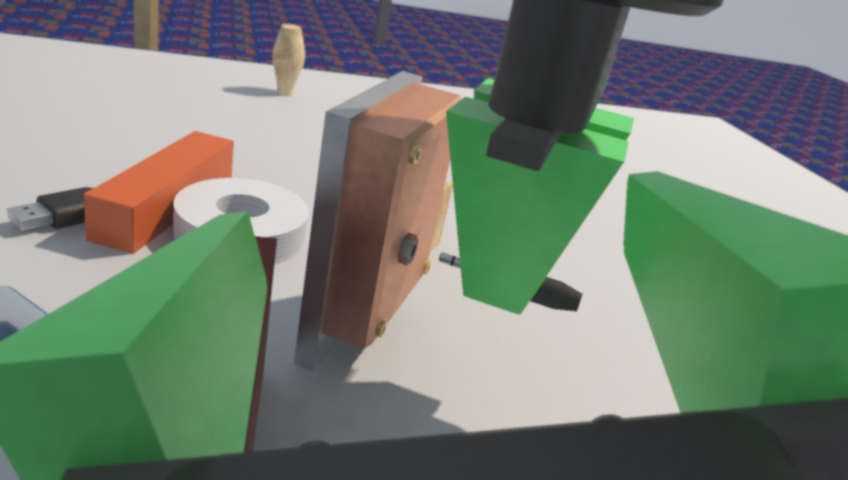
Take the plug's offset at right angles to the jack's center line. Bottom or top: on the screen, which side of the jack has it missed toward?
top
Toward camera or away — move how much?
6.6 mm toward the camera.
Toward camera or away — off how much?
6.6 mm away from the camera.
